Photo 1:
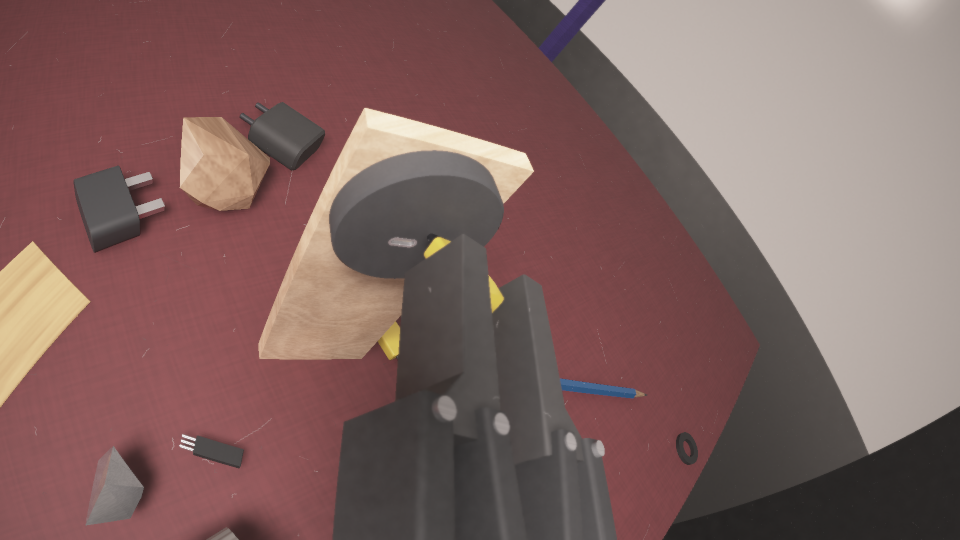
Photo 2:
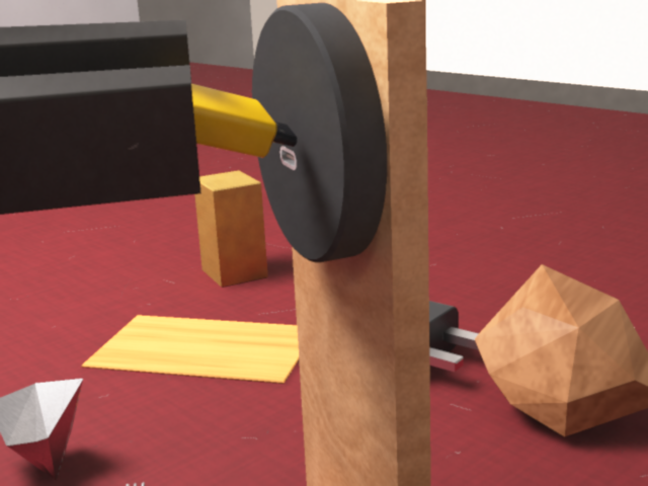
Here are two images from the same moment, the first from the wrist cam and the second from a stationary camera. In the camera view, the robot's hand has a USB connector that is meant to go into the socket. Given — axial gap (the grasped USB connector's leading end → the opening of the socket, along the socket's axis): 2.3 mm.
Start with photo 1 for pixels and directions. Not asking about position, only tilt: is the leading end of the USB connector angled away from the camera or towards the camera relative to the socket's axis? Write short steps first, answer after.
Leading end at (436,238)
10 mm back along its center line: (450,257)
If it were straight, that would be at (443,264)
The difference has a component of 3.9 px towards the camera
At about 1.61 px/mm, that's 3.9 / 1.61 = 2.4 mm
Its back end leans asin(2.4 / 10) = 14° that way, so its leading end points away from the camera
=> Away

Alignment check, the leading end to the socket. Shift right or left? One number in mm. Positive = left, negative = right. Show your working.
Leading end at (436,238), socket at (402,242)
Gap along the axis ≈ 2.3 mm
Pushed straight in, it lands at (435,233)
Its miss has a component of 33.6 px right
Scale that way ≈ 3.07 px/mm
Offset = 33.6 / 3.07 = 10.9 mm
=> 10.9

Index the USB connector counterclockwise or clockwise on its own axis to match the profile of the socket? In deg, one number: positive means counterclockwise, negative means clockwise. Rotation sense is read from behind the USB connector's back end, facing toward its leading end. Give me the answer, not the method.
15

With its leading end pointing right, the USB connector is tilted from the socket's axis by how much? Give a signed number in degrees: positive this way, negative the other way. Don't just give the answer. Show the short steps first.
Leading end at (436,238)
10 mm back along its center line: (450,257)
If it were straight, that would be at (443,264)
The difference has a component of 7.8 px right
At about 3.22 px/mm, that's 7.8 / 3.22 = 2.4 mm
Its back end leans asin(2.4 / 10) = 14° that way, so its leading end points left
=> -14

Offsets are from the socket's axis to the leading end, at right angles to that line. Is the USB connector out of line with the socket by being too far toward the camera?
Yes
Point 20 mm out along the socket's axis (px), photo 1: (415,296)
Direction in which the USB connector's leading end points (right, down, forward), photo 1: [-0.48, -0.62, 0.62]
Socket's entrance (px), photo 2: (288,157)
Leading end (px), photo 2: (290,135)
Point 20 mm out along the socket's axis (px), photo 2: (203,170)
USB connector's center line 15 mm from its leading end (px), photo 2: (227,120)
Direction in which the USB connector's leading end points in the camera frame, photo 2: [0.86, 0.15, 0.49]
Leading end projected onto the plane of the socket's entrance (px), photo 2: (300,134)

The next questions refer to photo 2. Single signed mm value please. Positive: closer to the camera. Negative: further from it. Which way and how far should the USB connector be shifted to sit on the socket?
-9.8

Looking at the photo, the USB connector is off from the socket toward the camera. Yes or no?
Yes
